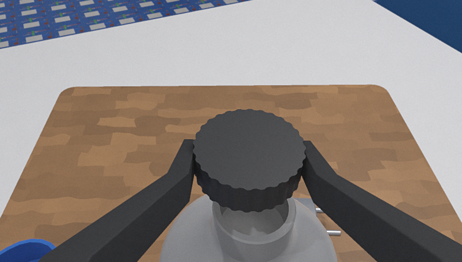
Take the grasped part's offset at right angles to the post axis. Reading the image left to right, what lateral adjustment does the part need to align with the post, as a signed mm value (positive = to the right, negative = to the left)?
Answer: +3.7 mm

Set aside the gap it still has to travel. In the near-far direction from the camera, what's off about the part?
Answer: It's too far from the camera.

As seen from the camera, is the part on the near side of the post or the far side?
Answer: far
